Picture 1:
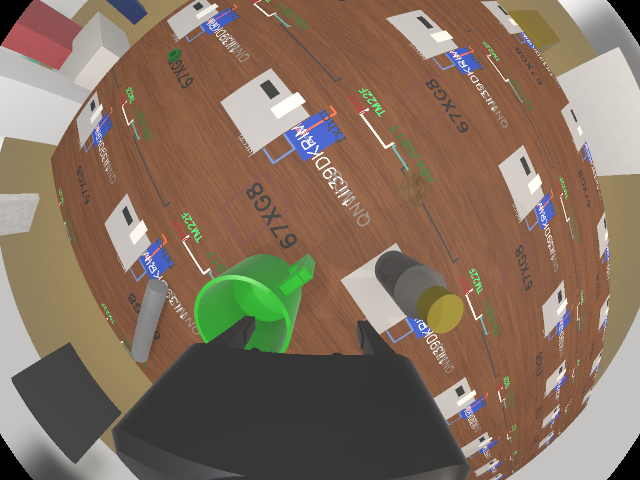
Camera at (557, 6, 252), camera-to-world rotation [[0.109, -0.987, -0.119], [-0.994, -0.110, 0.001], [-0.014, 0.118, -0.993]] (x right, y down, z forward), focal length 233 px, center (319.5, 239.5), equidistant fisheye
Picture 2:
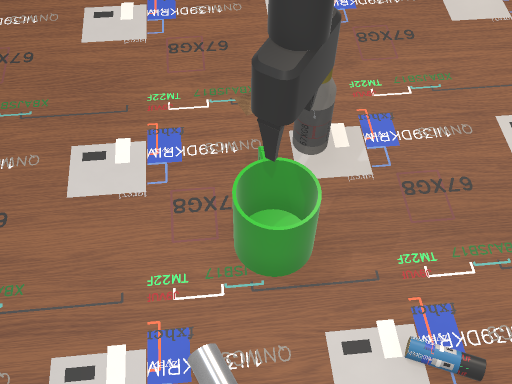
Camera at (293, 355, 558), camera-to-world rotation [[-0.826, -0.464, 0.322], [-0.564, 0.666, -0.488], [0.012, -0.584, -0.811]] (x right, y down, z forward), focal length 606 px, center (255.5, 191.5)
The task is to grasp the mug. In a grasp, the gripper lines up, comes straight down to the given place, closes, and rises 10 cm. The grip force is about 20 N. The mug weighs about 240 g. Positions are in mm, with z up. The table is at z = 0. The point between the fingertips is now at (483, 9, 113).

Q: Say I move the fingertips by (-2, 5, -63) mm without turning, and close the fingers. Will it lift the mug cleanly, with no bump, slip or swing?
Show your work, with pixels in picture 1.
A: Open fingertips: (269, 292) and (342, 295)
Their height above the table: 50 mm
Way in: clear.
The fingers overlap it by 41 mm from their tips.
Width at the pads: 4 mm
Once gripped, the pads press on it about 5° from head-on.
Weight: about 240 g
Center of mass: (260, 298), 35 mm horizontally from the middle of where it's gripped
The pads can hold that.
Answer: Yes

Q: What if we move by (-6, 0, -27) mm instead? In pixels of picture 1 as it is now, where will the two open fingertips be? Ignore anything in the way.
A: (264, 313) and (351, 316)

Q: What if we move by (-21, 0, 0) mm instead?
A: (255, 347) and (351, 351)
